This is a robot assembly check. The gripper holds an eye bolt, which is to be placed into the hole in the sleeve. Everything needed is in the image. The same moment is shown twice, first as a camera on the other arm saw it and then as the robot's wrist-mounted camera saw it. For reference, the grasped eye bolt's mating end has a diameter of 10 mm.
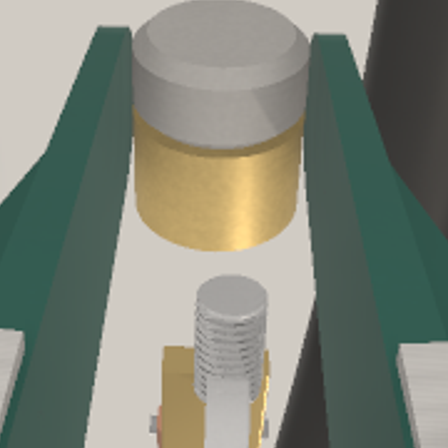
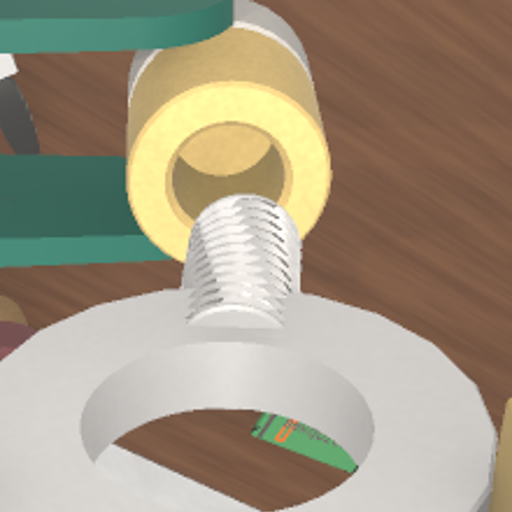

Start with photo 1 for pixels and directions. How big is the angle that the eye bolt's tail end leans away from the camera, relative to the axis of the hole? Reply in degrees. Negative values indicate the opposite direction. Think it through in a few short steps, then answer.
Tip at (232, 294)
30 mm back along its center line: (224, 438)
If it were straight, that would be at (225, 424)
The difference has a component of 14.5 px toward the camera
At about 4.91 px/mm, that's 14.5 / 4.91 = 3.0 mm
Its tail end leans asin(3.0 / 30) = 6° that way, so its tip points away from the camera
Answer: -6

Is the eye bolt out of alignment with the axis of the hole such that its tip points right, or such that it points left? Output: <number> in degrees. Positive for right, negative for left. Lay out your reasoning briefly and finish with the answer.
Tip at (232, 294)
30 mm back along its center line: (224, 438)
If it were straight, that would be at (225, 424)
The difference has a component of 0.3 px left
At about 6.49 px/mm, that's 0.3 / 6.49 = 0.0 mm
Its tail end leans asin(0.0 / 30) = 0° that way
Answer: 0

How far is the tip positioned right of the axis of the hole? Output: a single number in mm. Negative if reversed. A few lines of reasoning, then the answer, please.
Tip at (232, 294), hole at (215, 201)
Gap along the axis ≈ 17.0 mm
Pushed straight in, it lands at (237, 199)
Its miss has a component of 21.2 px right
Scale that way ≈ 8.06 px/mm
Offset = 21.2 / 8.06 = 2.6 mm
Answer: 2.6

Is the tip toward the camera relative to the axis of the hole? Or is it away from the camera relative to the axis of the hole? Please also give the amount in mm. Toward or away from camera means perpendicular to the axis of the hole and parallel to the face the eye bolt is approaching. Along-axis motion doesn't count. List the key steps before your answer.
Photo 1: tip at (232, 294), hole at (215, 201)
Photo 2: tip at (244, 243), hole at (228, 182)
Let g be the gap along the axis, d the offset away from photo 1's camera, and s the offset to the right in photo 1
s ≈ 2.6 mm
In photo 1 it looks 12.9 mm out along the axis: 0.78 g - 0.63 d + 0.01 s = 12.9
In photo 2 it looks 0.8 mm across the axis (right is positive): 1.0 d + 0.1 s = 0.8
Solving: g = 16.9 mm, d = 0.5 mm
Answer: 0.5 mm away

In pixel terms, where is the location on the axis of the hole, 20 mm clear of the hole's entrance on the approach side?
(212, 311)

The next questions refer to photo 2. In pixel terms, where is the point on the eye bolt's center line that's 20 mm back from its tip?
(233, 372)

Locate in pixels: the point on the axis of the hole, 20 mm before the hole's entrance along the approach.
(239, 287)

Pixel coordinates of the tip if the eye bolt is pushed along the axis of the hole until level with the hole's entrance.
(234, 157)
